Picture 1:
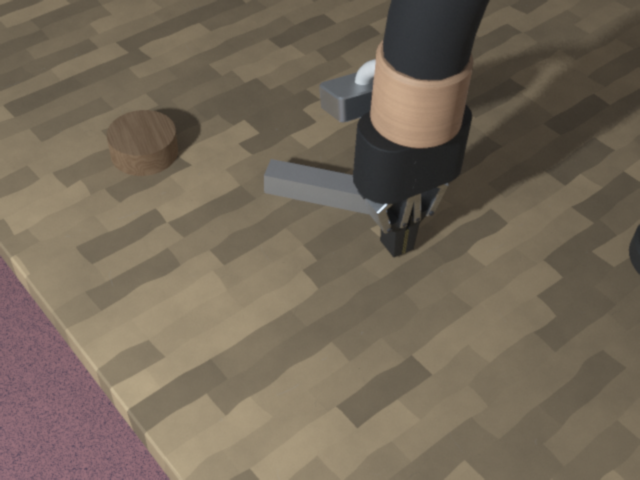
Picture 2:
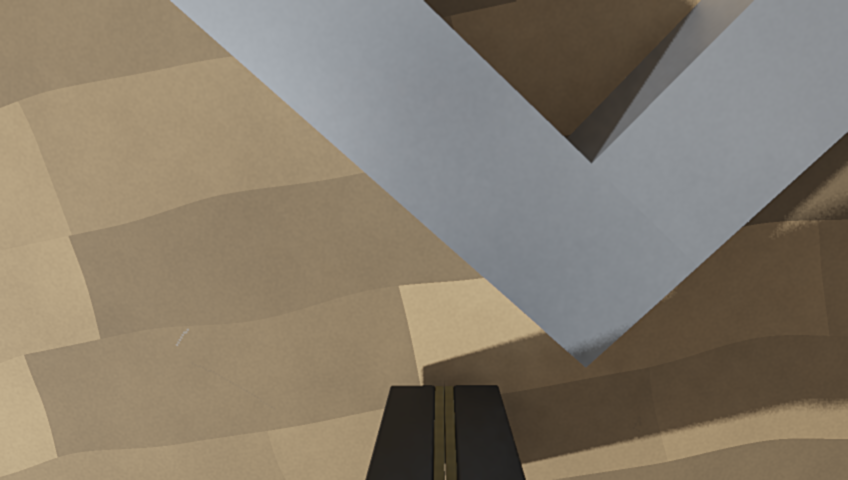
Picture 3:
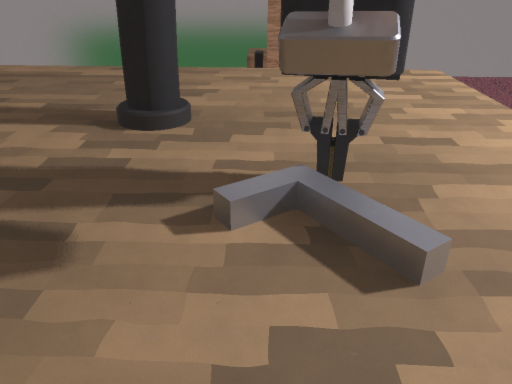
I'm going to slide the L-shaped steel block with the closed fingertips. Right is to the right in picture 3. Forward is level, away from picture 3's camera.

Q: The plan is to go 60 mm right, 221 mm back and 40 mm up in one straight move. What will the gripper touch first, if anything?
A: The L-shaped steel block
